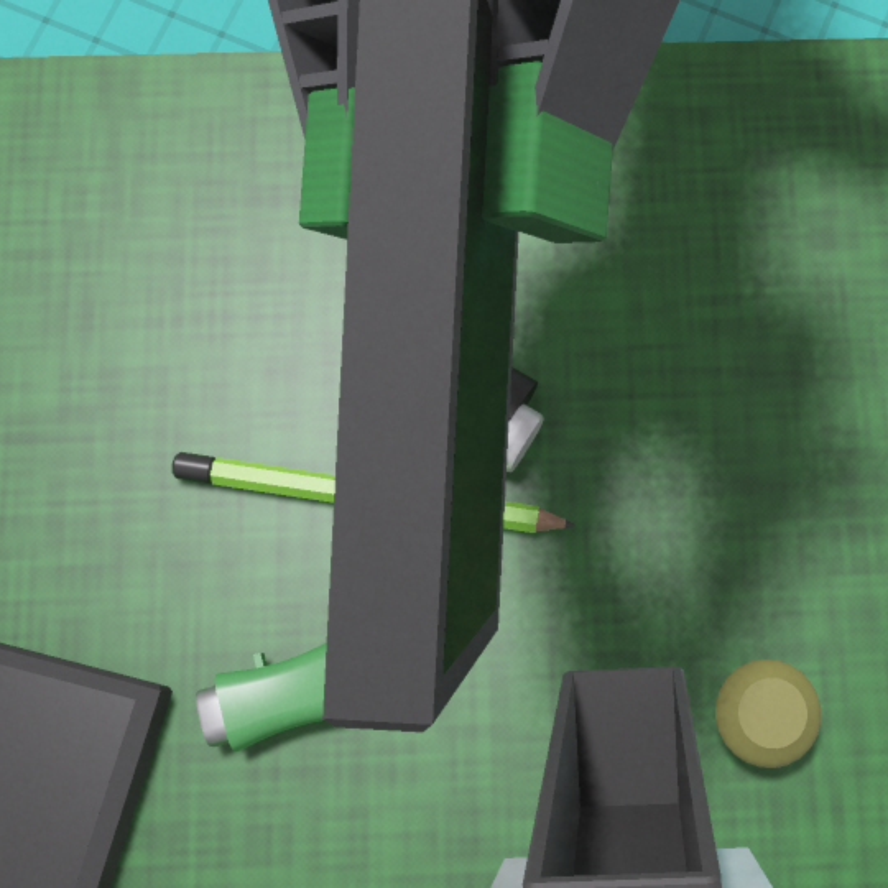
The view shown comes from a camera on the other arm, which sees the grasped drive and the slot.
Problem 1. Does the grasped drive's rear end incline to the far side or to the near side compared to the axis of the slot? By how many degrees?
far side, 4 degrees
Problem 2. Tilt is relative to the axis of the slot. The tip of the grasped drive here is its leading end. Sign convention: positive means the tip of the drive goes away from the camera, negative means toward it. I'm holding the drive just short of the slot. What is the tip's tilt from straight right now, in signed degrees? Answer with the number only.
-4
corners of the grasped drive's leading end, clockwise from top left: [335, 727], [431, 634], [490, 637], [422, 732]
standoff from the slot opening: 5 mm
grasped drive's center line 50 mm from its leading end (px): [448, 280]
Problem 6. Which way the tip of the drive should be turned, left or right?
It should be turned to the right.
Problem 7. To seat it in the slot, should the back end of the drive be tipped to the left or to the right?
left
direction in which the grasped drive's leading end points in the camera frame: [-0.05, 1.00, 0.00]
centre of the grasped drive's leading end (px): [427, 673]
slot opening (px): [622, 747]
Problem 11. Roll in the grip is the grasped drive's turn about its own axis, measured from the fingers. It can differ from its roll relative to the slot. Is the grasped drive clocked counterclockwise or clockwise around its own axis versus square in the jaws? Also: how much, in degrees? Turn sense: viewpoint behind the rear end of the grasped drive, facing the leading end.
counterclockwise, 31 degrees
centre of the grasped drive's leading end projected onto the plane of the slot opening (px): [430, 710]
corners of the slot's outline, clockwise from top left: [573, 672], [672, 668], [702, 871], [540, 877]
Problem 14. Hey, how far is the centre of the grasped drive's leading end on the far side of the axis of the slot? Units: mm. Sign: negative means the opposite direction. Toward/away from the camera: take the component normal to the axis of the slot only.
21
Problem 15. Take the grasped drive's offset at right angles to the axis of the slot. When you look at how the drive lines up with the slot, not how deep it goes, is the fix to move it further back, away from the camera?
No
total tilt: 7 degrees
